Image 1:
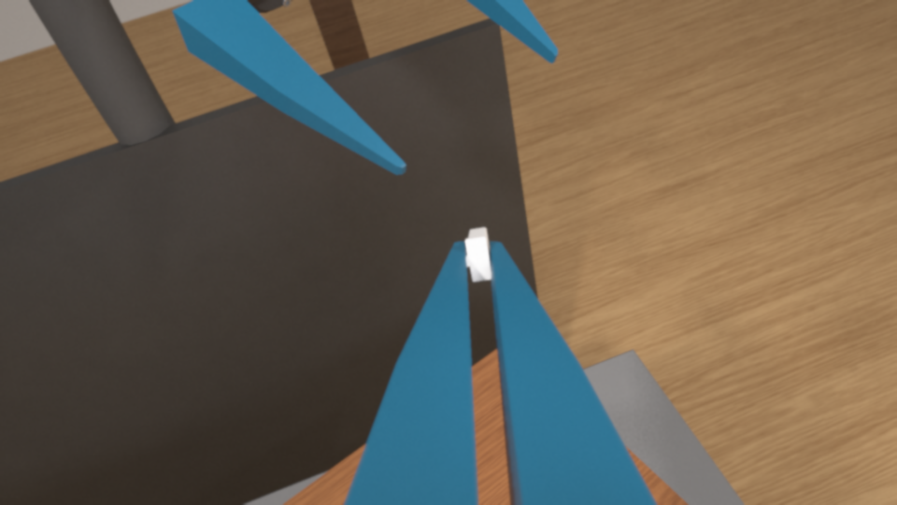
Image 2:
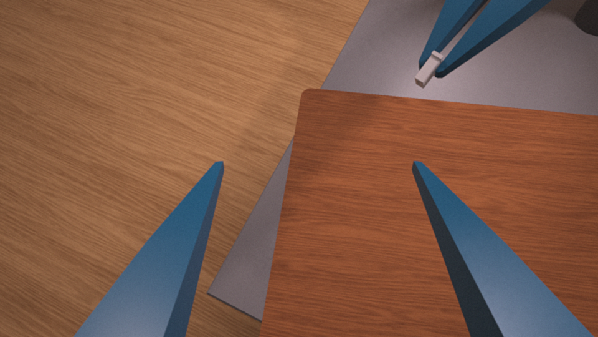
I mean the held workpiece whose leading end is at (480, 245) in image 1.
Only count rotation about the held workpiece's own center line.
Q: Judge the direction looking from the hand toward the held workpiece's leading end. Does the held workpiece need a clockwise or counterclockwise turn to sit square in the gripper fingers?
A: clockwise
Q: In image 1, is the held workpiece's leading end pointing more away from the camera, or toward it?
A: away
